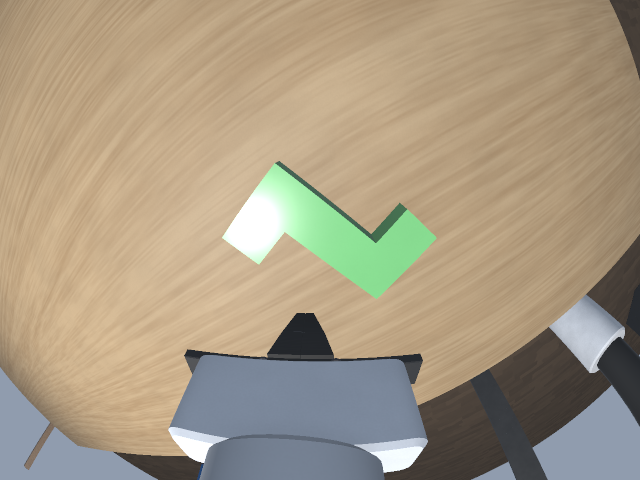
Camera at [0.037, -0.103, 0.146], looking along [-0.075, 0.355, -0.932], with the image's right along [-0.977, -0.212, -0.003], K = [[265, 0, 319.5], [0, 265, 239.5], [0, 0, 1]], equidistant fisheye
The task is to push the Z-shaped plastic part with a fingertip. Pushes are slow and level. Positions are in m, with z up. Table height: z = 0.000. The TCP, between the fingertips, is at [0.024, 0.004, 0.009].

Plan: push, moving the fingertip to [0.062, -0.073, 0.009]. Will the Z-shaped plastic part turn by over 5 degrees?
Yes

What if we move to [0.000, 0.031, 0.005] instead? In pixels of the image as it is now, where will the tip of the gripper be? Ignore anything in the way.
[331, 347]
